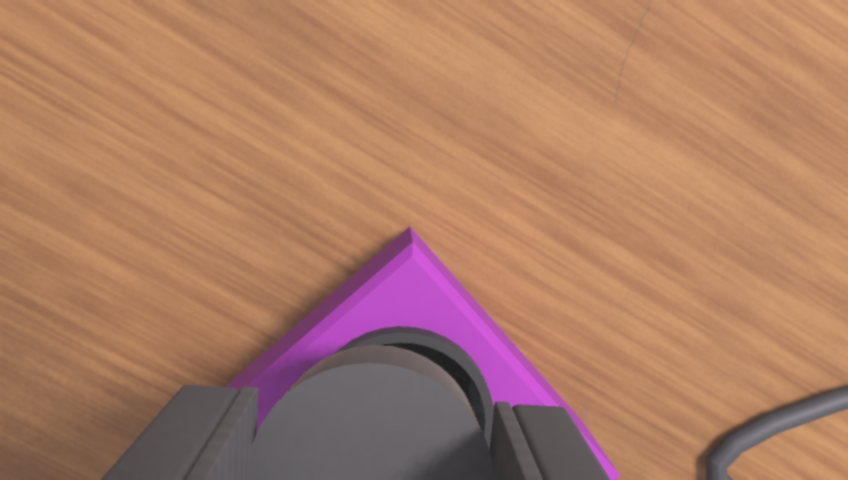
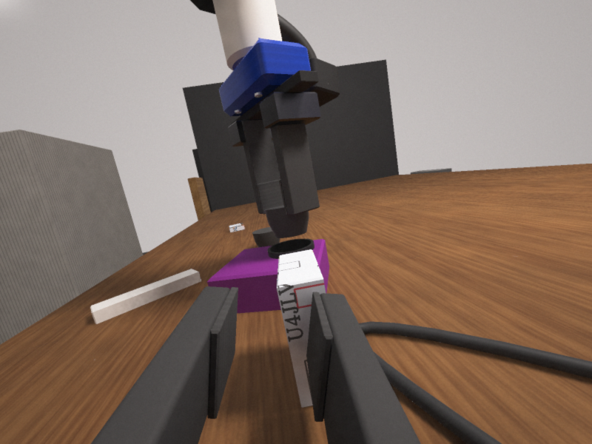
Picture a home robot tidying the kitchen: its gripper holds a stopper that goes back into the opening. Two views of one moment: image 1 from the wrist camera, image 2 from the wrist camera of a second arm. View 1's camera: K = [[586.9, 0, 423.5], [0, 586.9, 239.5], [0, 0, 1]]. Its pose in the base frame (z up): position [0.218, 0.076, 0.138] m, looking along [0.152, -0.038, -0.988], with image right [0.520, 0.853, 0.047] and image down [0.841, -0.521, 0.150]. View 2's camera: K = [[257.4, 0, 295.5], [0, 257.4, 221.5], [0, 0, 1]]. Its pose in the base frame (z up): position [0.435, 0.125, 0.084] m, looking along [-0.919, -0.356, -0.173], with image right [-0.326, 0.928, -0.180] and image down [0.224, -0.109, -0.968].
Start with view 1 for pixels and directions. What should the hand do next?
Tilt the stopper's back end 2° to the right, pivoting on its leading end. Shift the stopper 3.5 mm to the right and 5.2 mm away from the viewer. Then slide it straight in.

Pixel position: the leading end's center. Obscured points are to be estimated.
(381, 414)

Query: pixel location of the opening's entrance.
(400, 424)

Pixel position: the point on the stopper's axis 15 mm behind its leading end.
(374, 456)

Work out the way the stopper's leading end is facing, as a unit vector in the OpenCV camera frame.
[-0.01, -0.12, 0.99]

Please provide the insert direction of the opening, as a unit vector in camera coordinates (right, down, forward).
[-0.05, -0.15, 0.99]

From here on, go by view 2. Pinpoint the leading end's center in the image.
(291, 234)

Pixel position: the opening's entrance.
(290, 245)

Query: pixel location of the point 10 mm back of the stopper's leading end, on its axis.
(289, 221)

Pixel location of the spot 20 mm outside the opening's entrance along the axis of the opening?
(285, 219)

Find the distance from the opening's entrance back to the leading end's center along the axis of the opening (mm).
7.0

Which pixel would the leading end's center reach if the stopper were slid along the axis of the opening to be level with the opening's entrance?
(293, 242)

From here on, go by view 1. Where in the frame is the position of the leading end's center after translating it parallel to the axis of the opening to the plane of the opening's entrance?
(382, 397)
